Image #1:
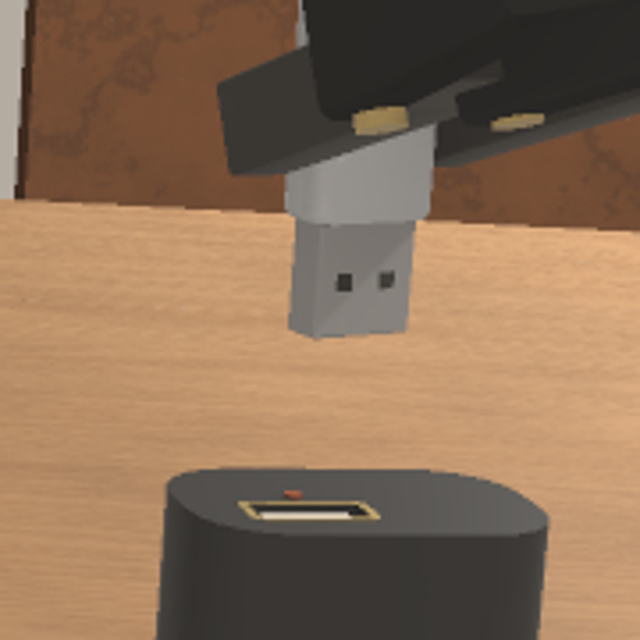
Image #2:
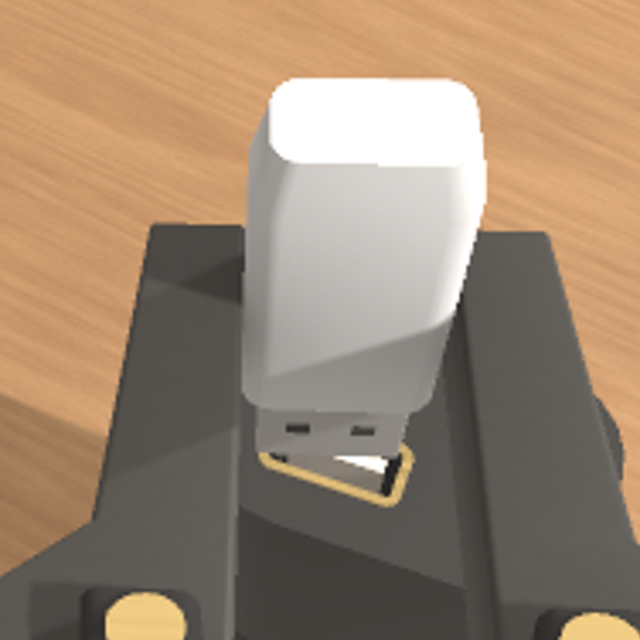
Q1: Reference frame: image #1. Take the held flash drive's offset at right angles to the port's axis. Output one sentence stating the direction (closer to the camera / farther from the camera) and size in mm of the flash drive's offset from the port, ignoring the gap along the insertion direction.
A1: The flash drive is 6.6 mm closer to the camera.
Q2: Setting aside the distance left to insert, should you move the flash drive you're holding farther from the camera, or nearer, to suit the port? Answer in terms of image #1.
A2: Farther
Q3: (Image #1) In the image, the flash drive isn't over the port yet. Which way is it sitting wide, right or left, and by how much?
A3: Right, 2.5 mm
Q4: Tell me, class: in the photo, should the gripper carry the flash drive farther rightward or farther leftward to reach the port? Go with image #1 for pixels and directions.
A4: It should carry it farther leftward.
